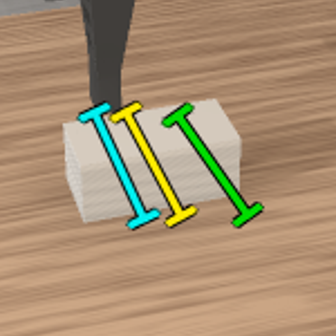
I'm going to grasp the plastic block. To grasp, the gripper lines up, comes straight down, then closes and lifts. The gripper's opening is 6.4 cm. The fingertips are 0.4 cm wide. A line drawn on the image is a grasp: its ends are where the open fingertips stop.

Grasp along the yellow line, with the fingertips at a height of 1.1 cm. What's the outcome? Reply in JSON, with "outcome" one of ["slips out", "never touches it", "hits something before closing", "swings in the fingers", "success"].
{"outcome": "success"}
